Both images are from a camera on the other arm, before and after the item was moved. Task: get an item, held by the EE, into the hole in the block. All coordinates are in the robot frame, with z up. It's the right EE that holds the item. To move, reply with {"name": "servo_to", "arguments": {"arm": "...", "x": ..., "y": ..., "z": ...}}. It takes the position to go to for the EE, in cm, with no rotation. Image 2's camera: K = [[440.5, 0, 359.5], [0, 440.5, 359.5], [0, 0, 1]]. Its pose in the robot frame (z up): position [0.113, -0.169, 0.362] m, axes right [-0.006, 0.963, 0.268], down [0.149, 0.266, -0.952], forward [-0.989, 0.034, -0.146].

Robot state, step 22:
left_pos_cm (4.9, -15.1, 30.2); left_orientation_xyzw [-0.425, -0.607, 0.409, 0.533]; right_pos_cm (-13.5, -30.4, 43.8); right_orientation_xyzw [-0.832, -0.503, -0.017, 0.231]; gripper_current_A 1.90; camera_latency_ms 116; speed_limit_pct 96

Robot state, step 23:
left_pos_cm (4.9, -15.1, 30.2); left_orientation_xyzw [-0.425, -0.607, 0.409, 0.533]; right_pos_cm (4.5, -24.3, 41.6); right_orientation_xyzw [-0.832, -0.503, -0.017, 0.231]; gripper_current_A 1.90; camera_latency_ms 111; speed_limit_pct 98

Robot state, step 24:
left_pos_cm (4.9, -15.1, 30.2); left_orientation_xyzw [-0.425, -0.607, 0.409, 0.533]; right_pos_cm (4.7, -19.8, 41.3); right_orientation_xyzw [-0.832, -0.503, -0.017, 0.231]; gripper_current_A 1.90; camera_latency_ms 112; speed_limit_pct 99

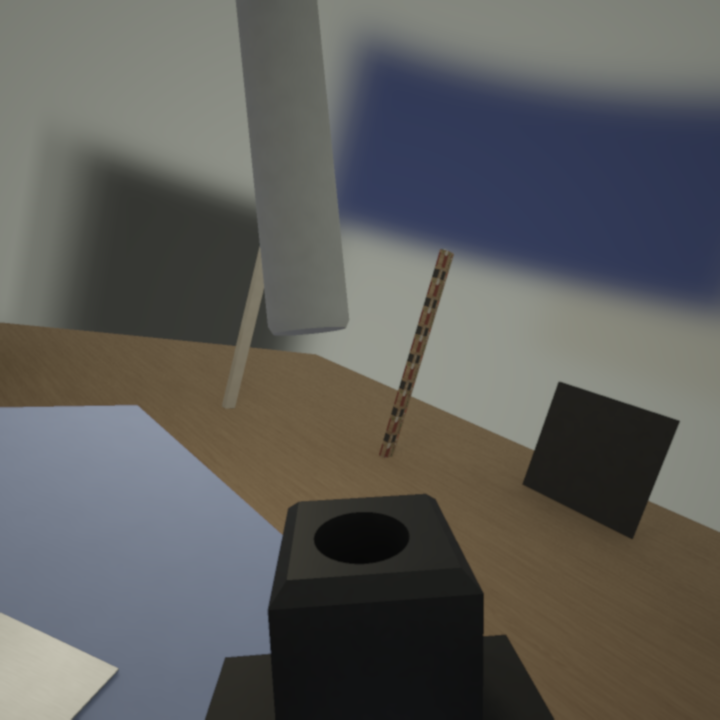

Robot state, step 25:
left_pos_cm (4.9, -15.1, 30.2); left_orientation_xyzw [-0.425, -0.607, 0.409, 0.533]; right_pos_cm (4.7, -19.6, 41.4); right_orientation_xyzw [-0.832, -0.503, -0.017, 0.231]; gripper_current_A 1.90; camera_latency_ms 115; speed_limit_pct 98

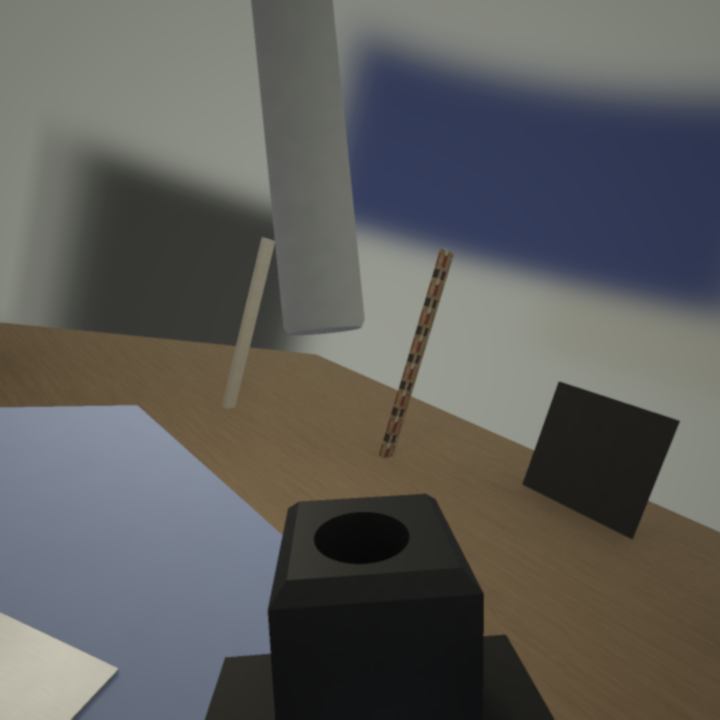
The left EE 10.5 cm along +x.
{"name": "servo_to", "arguments": {"arm": "left", "x": 15.4, "y": -15.1, "z": 30.2}}
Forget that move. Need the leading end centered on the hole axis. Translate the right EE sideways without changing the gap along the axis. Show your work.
Now at (4.7, -19.6, 41.4)
Move by (0.2, 0.4, 0.1)
x: 4.7 + 0.2 = 4.9
y: -19.6 + 0.4 = -19.2
z: 41.4 + 0.1 = 41.5
So: {"name": "servo_to", "arguments": {"arm": "right", "x": 4.9, "y": -19.2, "z": 41.5}}
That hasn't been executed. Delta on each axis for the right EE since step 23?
(0.2, 4.7, -0.2)
